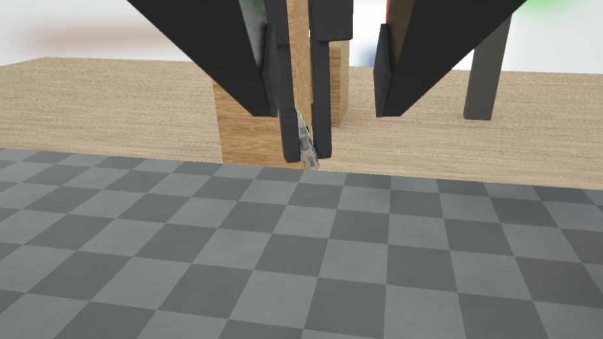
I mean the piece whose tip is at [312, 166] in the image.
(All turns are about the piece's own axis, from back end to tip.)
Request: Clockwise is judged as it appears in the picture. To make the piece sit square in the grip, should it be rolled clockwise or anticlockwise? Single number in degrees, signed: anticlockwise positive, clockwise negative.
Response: -10
